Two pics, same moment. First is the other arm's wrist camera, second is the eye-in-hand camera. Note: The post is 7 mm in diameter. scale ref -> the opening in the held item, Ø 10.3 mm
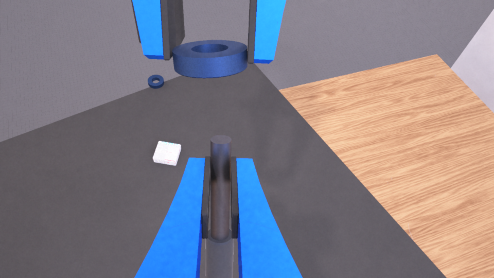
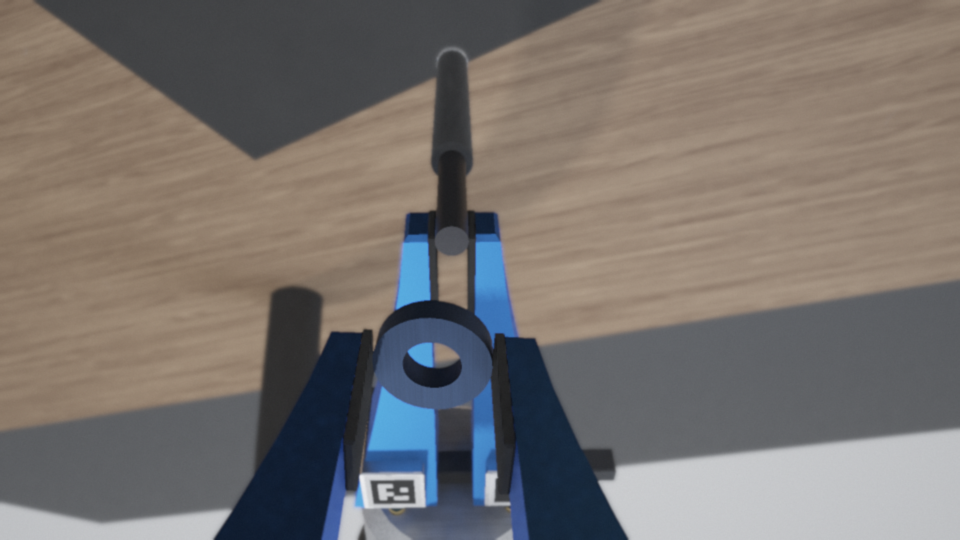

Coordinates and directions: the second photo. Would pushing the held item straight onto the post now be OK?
No. Tilt the held item's back end 4° to the right, pivoting on its leading end. Shift the held item 3 mm to the right and 7 mm nearer to the camera. Then slide it straight on.
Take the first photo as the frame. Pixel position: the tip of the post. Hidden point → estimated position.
(221,139)
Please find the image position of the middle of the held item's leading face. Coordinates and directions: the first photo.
(211,67)
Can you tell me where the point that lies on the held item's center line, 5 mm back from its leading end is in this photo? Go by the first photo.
(209,49)
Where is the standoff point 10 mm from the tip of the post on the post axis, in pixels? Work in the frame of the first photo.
(221,111)
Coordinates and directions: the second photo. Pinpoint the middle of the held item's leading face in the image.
(434,345)
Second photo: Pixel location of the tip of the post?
(451,241)
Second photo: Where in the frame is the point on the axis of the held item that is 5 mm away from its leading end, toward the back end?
(432,364)
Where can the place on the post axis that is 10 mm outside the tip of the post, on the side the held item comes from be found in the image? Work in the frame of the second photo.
(451,267)
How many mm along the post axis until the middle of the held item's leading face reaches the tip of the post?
26 mm
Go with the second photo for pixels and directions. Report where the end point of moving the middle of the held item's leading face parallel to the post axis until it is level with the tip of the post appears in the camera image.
(437,268)
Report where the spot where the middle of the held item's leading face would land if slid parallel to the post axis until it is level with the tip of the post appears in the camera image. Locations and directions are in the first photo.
(211,148)
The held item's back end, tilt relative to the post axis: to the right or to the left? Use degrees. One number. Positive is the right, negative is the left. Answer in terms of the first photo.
-4
